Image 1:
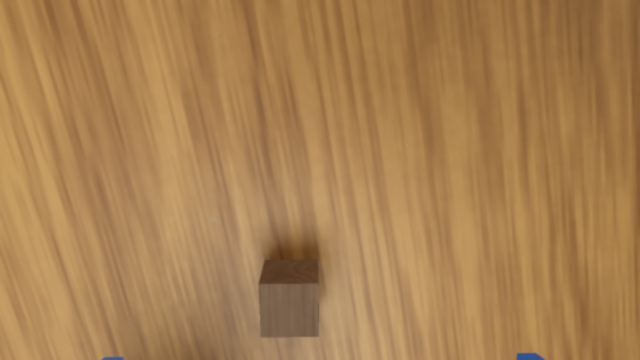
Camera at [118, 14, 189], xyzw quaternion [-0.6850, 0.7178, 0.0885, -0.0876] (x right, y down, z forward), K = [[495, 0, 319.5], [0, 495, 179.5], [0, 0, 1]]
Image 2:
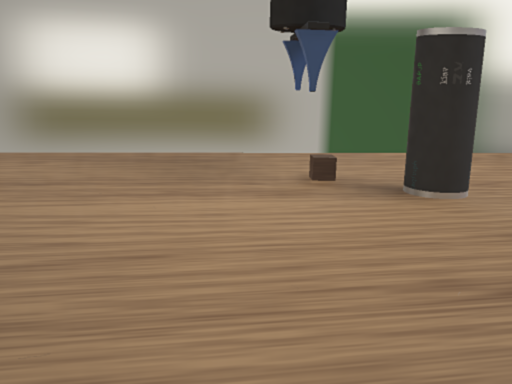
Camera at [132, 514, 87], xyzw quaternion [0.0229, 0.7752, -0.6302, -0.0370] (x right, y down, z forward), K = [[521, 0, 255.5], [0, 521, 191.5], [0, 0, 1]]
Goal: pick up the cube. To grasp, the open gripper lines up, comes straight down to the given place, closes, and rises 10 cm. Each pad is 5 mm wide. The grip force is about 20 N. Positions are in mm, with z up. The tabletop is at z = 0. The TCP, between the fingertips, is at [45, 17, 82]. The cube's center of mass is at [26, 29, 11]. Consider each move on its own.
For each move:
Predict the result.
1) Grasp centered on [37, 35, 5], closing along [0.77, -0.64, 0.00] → It slips out as the fingers close.
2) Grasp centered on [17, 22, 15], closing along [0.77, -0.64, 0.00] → It slips out as the fingers close.
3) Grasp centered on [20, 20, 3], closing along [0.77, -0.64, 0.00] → It slips out as the fingers close.
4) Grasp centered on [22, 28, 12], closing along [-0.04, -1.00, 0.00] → It's held firmly, and lifts cleanly.
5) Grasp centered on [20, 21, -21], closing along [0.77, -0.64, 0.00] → A finger hits the table on the way in.
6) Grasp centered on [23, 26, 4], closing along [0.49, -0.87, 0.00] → It's held firmly, and lifts cleanly.
